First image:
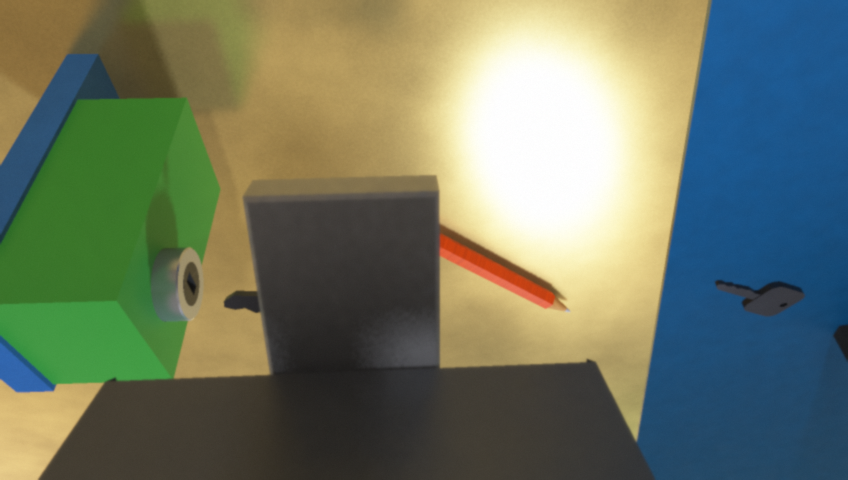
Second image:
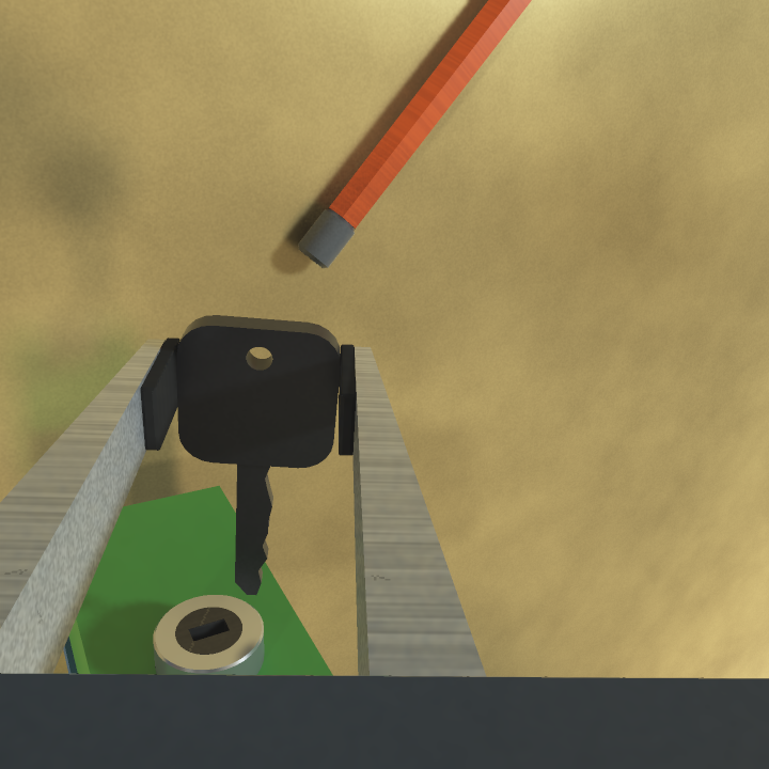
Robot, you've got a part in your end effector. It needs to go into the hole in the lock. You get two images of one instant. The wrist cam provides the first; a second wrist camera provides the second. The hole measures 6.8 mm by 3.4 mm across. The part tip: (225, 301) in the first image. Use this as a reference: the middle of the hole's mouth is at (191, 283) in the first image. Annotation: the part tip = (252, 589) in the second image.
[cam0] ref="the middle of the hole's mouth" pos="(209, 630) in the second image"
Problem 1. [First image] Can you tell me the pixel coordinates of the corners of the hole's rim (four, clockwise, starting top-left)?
(189, 271), (196, 285), (193, 296), (186, 281)

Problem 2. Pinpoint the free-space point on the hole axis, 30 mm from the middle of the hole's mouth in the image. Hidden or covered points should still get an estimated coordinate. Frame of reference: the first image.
(301, 280)

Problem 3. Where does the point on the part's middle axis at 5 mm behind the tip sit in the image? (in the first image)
(243, 302)

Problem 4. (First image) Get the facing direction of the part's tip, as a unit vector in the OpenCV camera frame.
[-1.00, -0.03, 0.00]

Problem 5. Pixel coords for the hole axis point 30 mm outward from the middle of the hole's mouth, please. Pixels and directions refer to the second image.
(203, 494)

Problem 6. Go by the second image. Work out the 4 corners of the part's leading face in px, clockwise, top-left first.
(248, 583), (258, 584), (256, 595), (246, 594)

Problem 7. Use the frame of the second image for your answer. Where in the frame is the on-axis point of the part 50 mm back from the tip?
(260, 348)

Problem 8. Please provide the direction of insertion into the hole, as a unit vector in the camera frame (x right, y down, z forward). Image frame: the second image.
[-0.07, 0.90, 0.44]

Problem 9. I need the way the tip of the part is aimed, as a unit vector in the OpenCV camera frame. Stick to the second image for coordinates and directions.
[-0.11, 0.87, 0.48]

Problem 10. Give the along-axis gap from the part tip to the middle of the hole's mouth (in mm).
7.3 mm

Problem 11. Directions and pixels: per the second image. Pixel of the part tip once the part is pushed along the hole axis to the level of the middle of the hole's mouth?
(252, 619)

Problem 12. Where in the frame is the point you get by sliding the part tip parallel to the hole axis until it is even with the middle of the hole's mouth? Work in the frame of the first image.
(199, 302)

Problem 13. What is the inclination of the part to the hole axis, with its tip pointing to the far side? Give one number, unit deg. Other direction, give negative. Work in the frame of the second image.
4

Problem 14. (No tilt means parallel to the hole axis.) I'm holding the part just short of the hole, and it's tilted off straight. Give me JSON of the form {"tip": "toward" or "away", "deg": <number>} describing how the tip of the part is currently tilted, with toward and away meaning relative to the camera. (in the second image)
{"tip": "away", "deg": 4}

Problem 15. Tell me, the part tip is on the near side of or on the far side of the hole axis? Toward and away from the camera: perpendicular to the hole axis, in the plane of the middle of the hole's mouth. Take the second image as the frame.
far side

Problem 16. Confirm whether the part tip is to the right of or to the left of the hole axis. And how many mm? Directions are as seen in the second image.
right, 8.0 mm

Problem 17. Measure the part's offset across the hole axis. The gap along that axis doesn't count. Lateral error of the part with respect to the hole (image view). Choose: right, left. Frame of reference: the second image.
Right

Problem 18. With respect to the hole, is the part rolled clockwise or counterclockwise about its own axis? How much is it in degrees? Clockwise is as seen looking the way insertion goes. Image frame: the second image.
clockwise, 25°

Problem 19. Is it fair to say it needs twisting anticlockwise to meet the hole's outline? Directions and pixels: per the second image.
Yes

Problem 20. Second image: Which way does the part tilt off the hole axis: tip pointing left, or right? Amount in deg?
left, 2°

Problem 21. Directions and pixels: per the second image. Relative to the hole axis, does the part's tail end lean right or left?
right
